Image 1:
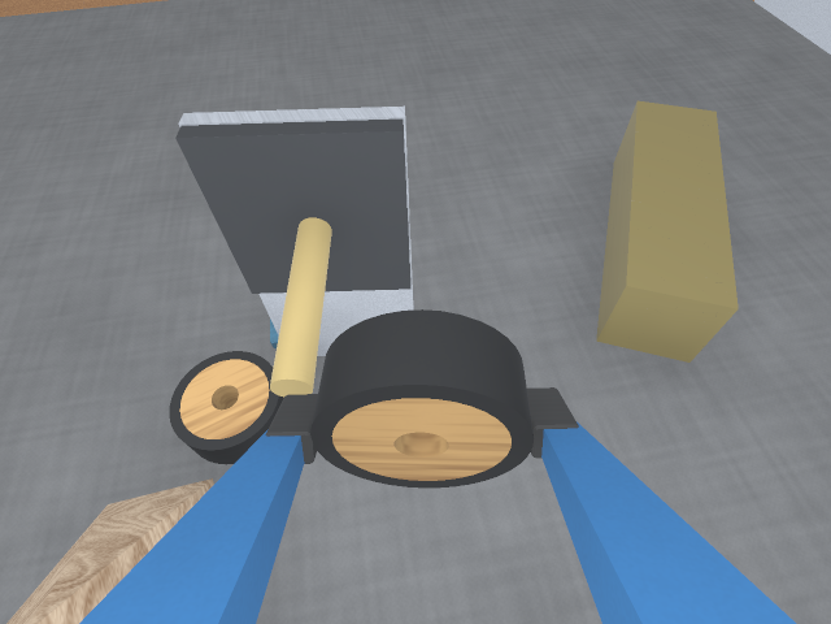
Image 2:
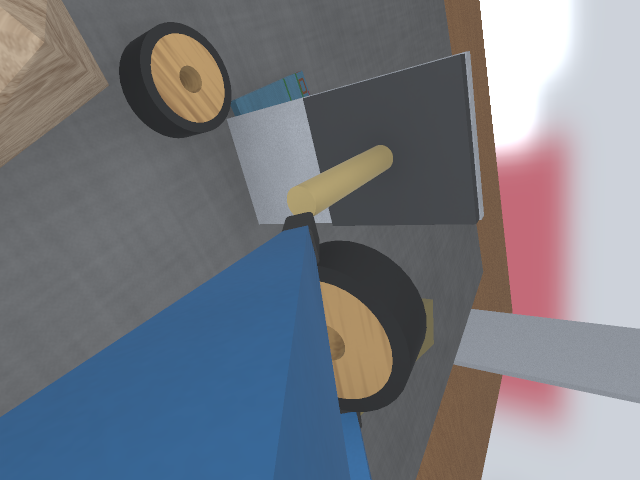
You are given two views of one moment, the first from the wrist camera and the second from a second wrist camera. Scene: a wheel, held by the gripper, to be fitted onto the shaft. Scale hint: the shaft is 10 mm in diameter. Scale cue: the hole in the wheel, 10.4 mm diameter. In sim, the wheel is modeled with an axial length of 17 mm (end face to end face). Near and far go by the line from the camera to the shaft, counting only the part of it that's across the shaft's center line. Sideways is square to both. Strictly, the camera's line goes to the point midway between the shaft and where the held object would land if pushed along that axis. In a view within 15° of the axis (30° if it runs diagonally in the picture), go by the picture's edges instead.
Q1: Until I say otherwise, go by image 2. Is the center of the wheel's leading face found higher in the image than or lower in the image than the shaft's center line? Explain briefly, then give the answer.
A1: Leading end at (352, 308), shaft at (300, 203)
Gap along the axis ≈ 2.5 mm
Pushed straight on, it lands at (356, 303)
Its miss has a component of 112.7 px toward the bottom of the picture
Scale that way ≈ 3.53 px/mm
Offset = 112.7 / 3.53 = 31.9 mm
=> lower
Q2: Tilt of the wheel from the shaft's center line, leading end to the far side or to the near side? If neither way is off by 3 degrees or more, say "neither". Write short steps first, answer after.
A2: If it were straight, the wheel would be seen about 46° from end-on
It's seen about 40° from end-on
Its tail end leans 46 - 40 = 6° to the near side, so its leading end points to the far side
=> far side
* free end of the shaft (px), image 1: (291, 389)
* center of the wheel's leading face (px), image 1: (423, 372)
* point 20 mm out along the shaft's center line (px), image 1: (278, 475)
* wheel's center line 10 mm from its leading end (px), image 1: (422, 414)
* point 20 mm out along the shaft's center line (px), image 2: (251, 231)
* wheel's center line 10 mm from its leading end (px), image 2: (337, 327)
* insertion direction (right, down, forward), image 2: [0.54, -0.40, 0.73]
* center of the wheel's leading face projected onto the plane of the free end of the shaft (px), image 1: (423, 362)
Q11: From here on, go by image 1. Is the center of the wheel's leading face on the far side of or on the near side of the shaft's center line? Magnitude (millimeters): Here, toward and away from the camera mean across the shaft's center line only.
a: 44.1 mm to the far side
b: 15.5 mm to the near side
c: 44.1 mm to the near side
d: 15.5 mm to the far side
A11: b
